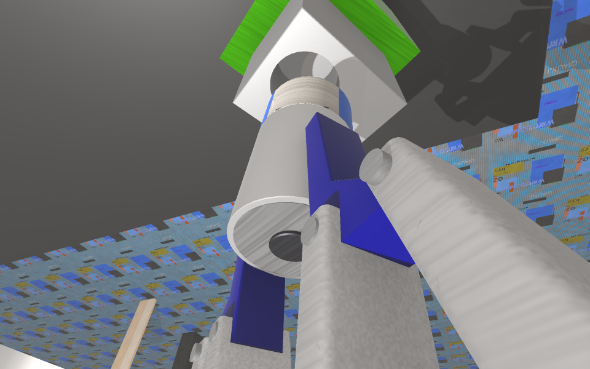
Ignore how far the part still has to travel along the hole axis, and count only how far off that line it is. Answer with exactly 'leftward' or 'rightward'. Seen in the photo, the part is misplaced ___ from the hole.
rightward
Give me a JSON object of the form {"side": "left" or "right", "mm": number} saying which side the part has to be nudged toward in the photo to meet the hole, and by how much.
{"side": "left", "mm": 2.5}
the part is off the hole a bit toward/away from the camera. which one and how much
toward, 7.8 mm
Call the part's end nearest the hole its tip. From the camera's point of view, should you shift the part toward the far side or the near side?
The far side
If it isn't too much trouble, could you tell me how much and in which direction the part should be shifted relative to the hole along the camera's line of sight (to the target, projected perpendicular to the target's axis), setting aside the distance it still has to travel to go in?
7.8 mm away from the camera
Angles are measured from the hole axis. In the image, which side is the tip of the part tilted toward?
Right
